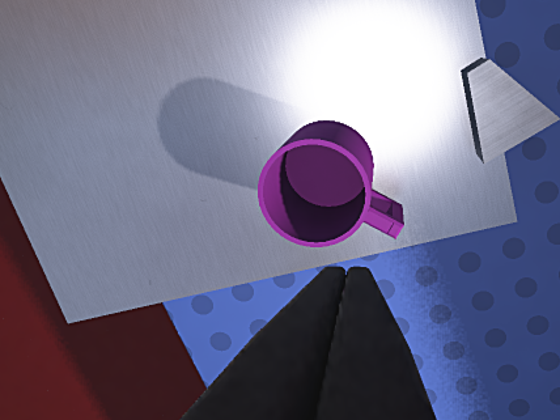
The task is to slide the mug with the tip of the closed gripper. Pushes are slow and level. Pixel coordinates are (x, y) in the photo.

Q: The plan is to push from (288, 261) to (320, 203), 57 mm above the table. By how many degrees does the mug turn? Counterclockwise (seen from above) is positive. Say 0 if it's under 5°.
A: 0
